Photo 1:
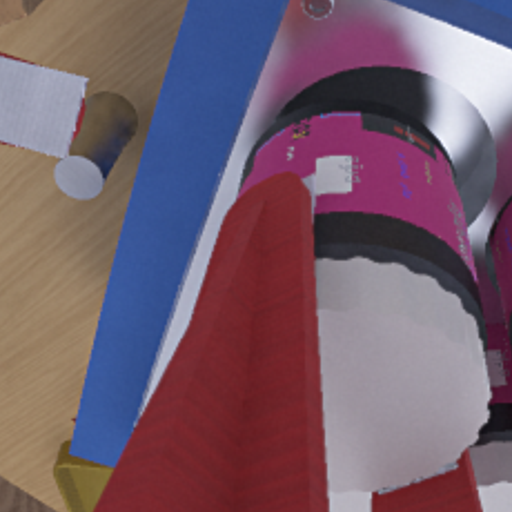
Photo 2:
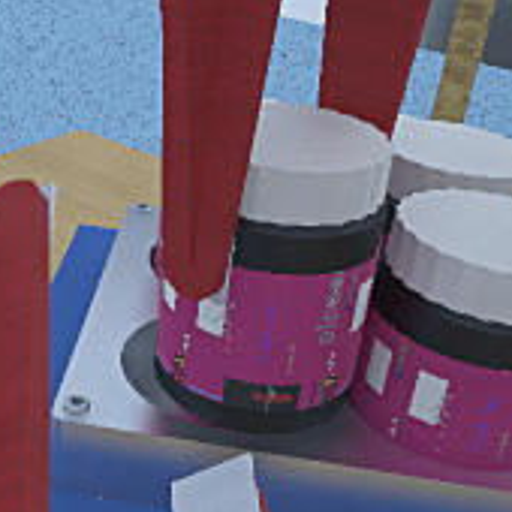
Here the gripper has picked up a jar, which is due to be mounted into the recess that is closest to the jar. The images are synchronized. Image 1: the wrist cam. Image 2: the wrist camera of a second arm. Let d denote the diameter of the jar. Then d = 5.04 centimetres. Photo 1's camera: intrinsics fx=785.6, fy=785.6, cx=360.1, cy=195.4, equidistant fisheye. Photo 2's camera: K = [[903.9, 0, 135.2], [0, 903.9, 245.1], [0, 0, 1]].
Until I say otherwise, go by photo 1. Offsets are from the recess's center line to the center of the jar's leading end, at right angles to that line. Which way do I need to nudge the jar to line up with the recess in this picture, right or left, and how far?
Right, 7 mm
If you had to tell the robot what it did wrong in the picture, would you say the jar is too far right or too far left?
I'd say it's too far left.
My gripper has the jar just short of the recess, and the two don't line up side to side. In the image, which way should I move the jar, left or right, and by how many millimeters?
Right, 7 mm
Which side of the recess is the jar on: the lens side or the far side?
the far side
